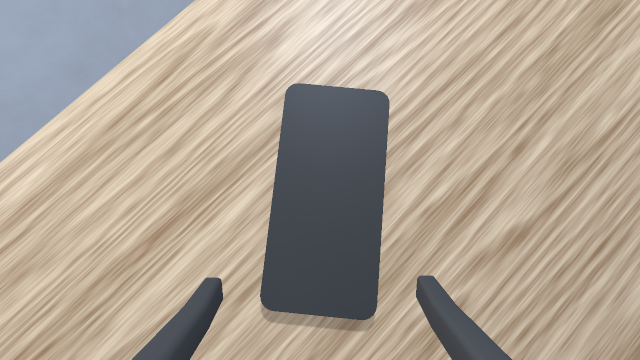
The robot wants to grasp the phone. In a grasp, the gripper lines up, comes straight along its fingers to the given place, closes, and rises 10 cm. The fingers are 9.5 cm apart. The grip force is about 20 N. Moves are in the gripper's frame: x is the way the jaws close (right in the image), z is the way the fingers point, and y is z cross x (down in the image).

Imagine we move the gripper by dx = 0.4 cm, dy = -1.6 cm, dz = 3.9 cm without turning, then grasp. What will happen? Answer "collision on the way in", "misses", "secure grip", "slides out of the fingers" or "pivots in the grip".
misses

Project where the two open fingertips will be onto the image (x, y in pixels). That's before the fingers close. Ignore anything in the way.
[245, 227] and [405, 226]

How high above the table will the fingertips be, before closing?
2.5 cm

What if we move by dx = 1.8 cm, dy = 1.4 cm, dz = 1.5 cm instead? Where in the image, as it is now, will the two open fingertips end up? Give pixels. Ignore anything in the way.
[265, 295] and [439, 293]

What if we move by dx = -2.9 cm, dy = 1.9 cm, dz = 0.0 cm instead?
[169, 323] and [357, 321]
